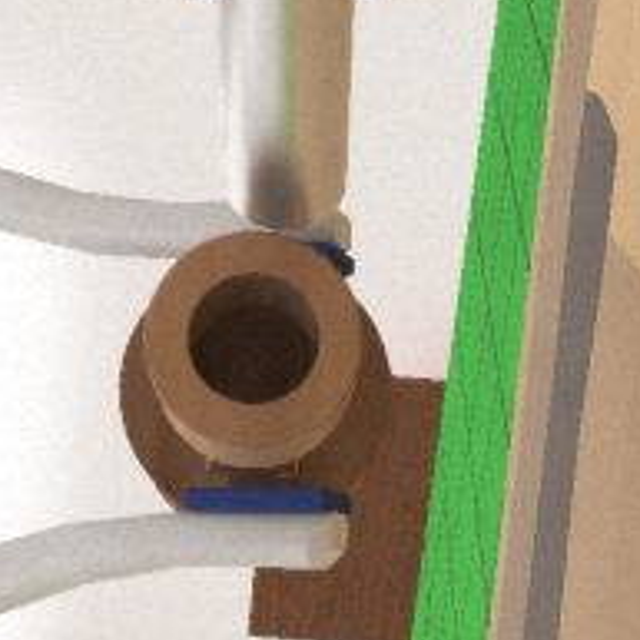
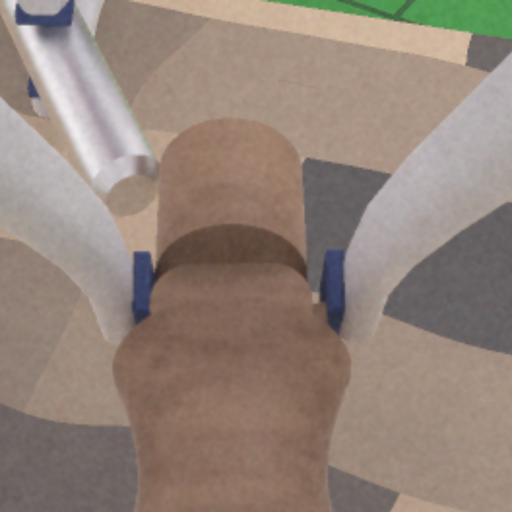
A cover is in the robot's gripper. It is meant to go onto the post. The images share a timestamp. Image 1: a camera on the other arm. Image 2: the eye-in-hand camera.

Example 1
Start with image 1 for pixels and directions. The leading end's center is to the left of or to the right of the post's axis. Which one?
Left
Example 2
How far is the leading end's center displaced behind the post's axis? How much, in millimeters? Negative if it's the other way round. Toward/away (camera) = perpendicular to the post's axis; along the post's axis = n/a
-14.0
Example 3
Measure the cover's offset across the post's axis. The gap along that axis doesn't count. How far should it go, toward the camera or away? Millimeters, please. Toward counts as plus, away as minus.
-14.0 mm
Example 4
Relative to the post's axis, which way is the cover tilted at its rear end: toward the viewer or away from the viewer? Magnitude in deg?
22 degrees away
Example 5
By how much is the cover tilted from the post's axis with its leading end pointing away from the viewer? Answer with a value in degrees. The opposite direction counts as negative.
-22
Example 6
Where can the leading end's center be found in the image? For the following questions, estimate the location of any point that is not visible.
(253, 337)
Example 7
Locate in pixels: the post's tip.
(285, 191)
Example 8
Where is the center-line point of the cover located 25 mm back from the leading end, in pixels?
(254, 374)
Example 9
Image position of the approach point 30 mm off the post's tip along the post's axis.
(285, 350)
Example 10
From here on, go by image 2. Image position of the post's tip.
(131, 195)
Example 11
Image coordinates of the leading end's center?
(230, 172)
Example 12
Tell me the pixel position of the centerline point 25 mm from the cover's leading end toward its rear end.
(231, 306)
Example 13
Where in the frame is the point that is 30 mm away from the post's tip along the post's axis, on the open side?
(207, 348)
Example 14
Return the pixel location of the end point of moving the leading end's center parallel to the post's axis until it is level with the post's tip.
(220, 155)
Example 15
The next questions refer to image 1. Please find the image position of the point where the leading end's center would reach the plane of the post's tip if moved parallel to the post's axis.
(252, 316)
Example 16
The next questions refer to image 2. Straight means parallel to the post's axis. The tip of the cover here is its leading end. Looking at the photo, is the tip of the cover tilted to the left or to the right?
To the right.
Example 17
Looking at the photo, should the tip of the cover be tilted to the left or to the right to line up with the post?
To the left.
